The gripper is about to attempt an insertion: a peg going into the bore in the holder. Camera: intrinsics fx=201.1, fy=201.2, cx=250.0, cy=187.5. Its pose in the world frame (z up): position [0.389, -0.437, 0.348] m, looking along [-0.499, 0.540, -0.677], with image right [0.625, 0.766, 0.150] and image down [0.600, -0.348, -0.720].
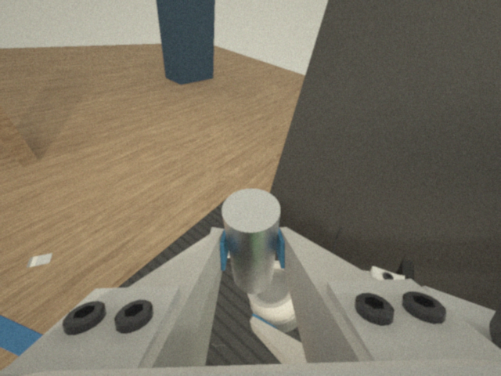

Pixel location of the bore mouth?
(271, 282)

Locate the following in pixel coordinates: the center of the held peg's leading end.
(253, 273)

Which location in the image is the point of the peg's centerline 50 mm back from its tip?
(251, 220)

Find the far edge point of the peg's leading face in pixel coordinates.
(247, 255)

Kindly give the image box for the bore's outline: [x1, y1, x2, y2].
[253, 266, 290, 300]

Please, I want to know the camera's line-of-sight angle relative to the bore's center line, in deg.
37 deg

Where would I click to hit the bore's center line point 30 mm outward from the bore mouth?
(258, 248)

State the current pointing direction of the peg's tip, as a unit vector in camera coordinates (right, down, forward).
[0.02, 0.74, 0.67]

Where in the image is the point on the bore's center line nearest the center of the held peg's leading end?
(266, 267)

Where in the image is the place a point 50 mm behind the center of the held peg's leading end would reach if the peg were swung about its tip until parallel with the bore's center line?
(224, 205)

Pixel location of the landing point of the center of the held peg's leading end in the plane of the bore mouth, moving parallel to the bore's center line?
(258, 287)

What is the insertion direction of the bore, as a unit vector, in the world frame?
[0.45, 0.17, -0.87]

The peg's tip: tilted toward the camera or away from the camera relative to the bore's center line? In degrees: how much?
away, 18 deg

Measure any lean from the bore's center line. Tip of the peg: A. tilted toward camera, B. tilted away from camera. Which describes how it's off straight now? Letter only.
B

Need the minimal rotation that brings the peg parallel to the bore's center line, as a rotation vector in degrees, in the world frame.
[4, -20, -2]

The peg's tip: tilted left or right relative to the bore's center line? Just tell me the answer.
left

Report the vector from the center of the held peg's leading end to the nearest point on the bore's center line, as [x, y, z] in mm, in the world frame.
[2.9, 7.3, 2.9]
